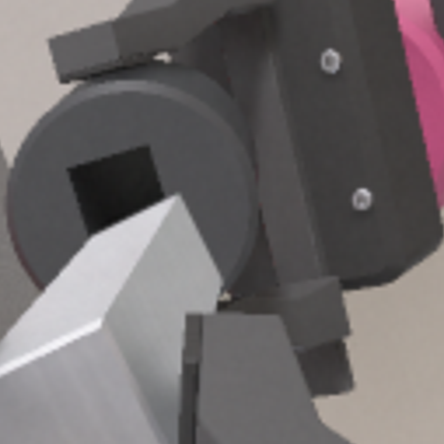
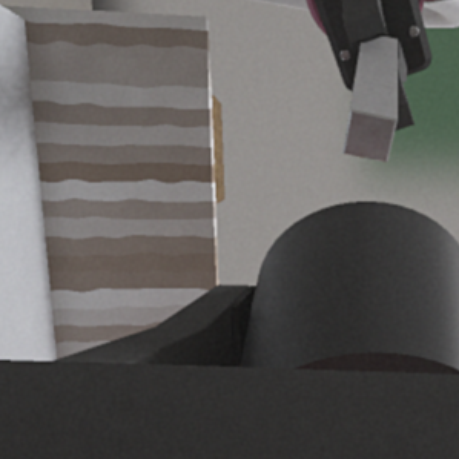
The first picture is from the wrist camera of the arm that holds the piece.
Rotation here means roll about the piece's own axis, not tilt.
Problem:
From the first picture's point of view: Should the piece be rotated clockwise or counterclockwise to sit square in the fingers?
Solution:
Clockwise
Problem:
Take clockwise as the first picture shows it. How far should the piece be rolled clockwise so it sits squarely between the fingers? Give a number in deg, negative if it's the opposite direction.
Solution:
+29
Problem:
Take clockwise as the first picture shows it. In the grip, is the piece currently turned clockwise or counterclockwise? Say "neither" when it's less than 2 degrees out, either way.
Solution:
Counterclockwise
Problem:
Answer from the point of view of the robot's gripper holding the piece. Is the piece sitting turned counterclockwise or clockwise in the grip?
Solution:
Counterclockwise
